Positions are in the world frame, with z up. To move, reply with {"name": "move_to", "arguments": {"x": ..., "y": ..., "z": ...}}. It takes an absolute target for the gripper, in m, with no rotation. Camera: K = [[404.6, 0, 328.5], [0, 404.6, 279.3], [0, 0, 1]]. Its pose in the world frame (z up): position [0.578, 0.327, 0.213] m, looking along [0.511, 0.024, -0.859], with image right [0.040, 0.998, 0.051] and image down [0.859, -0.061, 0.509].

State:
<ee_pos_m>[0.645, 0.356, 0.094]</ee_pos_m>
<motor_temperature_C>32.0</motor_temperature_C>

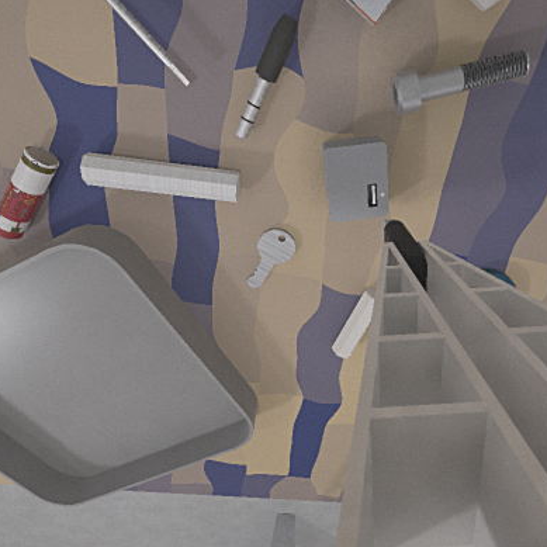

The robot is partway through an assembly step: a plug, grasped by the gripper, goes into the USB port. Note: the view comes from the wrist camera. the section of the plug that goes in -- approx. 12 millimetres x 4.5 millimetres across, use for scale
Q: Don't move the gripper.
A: {"name": "move_to", "arguments": {"x": 0.645, "y": 0.356, "z": 0.094}}
